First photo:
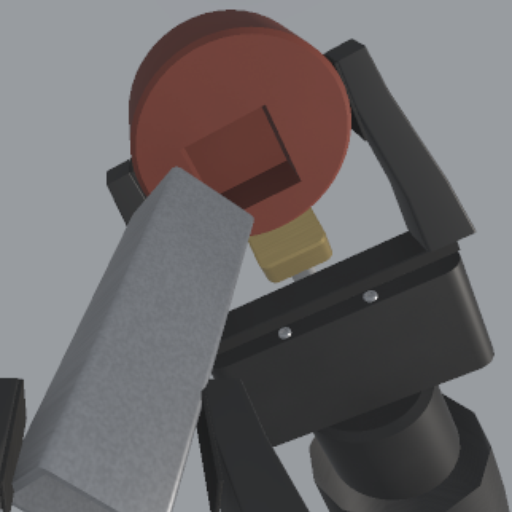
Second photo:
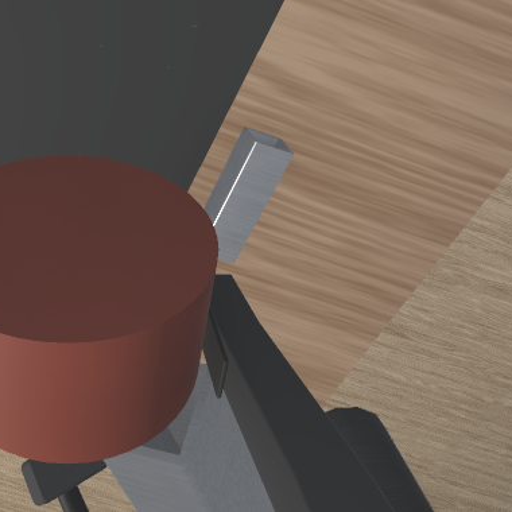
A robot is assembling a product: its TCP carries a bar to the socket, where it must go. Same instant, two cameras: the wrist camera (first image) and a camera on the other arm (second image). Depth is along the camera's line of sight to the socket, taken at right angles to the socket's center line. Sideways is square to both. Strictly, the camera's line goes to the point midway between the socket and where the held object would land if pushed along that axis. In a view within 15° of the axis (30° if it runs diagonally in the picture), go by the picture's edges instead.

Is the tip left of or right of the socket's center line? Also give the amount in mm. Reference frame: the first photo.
left, 21.1 mm
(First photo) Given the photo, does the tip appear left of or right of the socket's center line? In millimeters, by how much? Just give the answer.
left, 21.1 mm
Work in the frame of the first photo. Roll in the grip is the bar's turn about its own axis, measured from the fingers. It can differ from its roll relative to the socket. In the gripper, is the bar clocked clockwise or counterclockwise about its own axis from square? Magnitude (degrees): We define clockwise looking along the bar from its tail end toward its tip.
clockwise, 27°
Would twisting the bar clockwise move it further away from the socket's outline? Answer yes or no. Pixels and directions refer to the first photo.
No
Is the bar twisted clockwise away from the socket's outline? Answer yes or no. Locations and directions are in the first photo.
No
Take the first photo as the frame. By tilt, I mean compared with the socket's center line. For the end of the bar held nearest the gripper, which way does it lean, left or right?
left
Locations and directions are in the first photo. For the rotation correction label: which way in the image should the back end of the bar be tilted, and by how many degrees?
Right, 24°
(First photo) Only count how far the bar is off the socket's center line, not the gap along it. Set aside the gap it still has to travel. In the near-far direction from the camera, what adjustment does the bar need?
Move it nearer the camera.
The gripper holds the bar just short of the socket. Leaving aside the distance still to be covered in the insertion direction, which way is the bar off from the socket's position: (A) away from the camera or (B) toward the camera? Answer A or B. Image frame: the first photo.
A
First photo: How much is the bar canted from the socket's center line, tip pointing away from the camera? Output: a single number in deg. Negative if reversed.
-9
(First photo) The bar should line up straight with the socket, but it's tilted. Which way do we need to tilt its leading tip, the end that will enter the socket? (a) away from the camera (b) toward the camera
a
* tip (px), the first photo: [190, 218]
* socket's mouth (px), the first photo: [241, 165]
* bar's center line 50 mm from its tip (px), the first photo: [142, 342]
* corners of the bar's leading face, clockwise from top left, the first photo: [175, 164], [257, 218], [203, 266], [129, 218]
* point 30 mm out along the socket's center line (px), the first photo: [259, 203]
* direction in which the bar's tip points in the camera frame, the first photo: [0.34, -0.67, 0.65]
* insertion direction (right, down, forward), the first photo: [0.02, -0.47, 0.88]
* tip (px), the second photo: [152, 403]
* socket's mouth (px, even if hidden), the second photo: [78, 359]
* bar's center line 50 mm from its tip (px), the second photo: [210, 506]
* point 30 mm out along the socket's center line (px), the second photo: [77, 429]
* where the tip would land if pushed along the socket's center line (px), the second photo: [157, 360]
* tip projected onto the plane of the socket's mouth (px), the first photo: [184, 196]
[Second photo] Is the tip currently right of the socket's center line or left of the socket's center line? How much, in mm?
right, 21.2 mm
